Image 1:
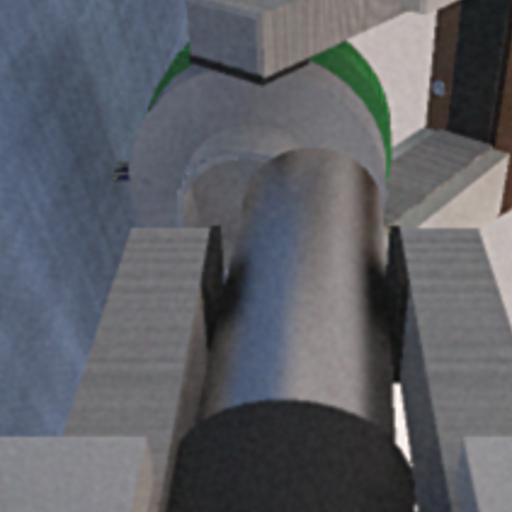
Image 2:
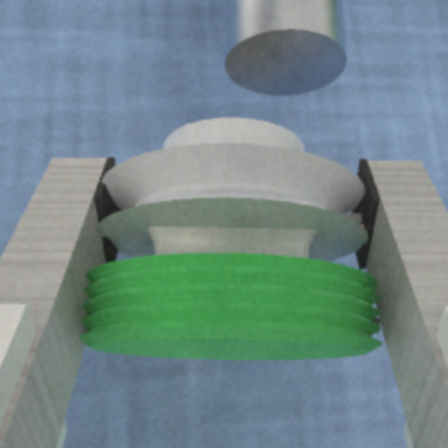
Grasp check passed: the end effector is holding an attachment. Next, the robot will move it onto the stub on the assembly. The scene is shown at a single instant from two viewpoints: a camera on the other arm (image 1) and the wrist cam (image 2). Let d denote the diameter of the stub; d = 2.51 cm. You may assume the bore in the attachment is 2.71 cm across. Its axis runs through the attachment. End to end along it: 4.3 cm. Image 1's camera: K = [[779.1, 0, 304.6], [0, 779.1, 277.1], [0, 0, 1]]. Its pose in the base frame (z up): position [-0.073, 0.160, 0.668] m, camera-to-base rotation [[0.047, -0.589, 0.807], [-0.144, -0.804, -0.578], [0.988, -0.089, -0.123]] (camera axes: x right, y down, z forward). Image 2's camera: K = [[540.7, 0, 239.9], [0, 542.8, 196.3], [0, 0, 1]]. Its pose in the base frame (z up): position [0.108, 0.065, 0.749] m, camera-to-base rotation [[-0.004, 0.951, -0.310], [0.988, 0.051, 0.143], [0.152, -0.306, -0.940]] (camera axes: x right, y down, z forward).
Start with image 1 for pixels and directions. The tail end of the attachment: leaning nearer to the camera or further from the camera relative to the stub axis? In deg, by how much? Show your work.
Leading end at (249, 219)
30 mm back along its center line: (267, 153)
If it were straight, that would be at (263, 151)
The difference has a component of 0.8 px further from the camera
At about 3.85 px/mm, that's 0.8 / 3.85 = 0.2 mm
Its tail end leans asin(0.2 / 30) = 0° that way
Answer: 0°
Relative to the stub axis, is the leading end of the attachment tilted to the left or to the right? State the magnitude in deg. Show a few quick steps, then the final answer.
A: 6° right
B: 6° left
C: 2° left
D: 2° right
Leading end at (249, 219)
30 mm back along its center line: (267, 153)
If it were straight, that would be at (263, 151)
The difference has a component of 4.2 px to the right
At about 4.3 px/mm, that's 4.2 / 4.3 = 1.0 mm
Its tail end leans asin(1.0 / 30) = 2° that way, so its leading end points to the left
Answer: C
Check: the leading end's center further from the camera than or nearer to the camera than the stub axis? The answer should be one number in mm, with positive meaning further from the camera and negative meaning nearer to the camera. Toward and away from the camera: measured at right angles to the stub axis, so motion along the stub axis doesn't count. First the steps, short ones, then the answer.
Image 1: leading end at (249, 219), stub at (313, 210)
Image 2: leading end at (234, 150), stub at (285, 65)
Let g be the gap along the axis, d the offset away from image 1's camera, and s the offset to the right in image 1
s ≈ -11.7 mm
In image 1 it looks -2.9 mm out along the axis: 0.52 g - 0.85 d - 0.07 s = -2.9
In image 2 it looks 17.6 mm out along the axis: 0.85 g + 0.02 d - 0.52 s = 17.6
Solving: g = 13.3 mm, d = 12.5 mm
Answer: 12.5
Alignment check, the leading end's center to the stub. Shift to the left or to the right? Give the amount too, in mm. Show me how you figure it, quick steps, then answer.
Leading end at (249, 219), stub at (313, 210)
Gap along the axis ≈ 13.2 mm
Pushed straight on, it lands at (241, 256)
Its miss has a component of 63.8 px to the left
Scale that way ≈ 5.43 px/mm
Offset = 63.8 / 5.43 = 11.7 mm
Answer: 11.7 mm right
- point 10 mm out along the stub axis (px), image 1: (315, 183)
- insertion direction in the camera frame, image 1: [-0.05, 0.59, -0.81]
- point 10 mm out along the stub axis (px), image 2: (286, 109)
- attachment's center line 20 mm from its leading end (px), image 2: (232, 237)
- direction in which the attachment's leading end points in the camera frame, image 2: [0.02, -0.94, 0.34]
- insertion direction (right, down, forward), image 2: [0.00, -0.95, 0.31]
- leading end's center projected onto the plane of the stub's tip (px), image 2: (234, 97)
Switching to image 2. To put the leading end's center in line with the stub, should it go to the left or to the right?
right
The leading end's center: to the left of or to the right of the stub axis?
left
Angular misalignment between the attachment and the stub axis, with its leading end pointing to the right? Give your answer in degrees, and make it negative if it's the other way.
1
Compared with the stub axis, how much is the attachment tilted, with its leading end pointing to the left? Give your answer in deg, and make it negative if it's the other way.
-1
